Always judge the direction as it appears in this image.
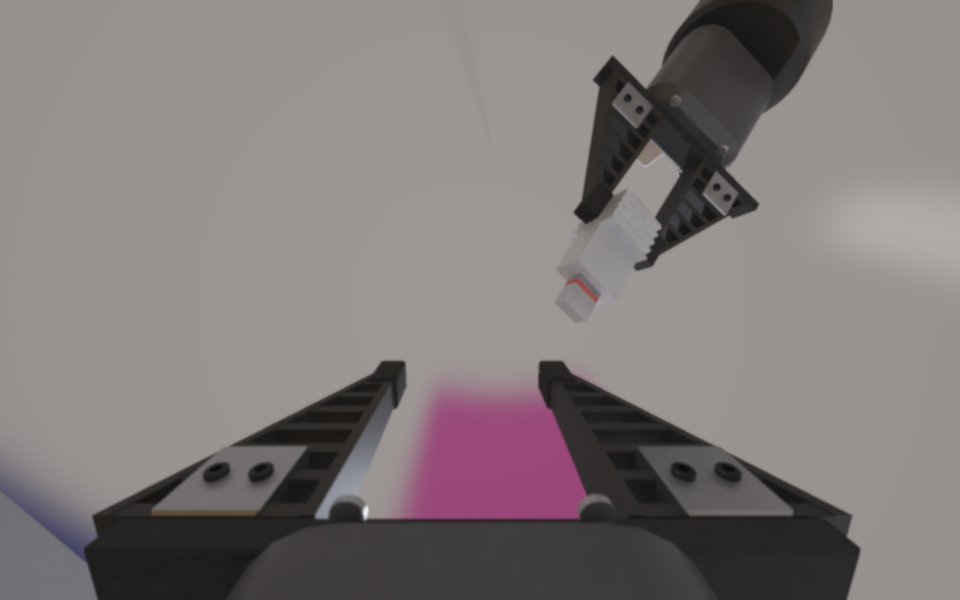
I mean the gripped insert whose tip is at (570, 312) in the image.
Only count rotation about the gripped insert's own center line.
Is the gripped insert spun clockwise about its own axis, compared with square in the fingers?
Yes
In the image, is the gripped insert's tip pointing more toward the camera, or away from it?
Toward
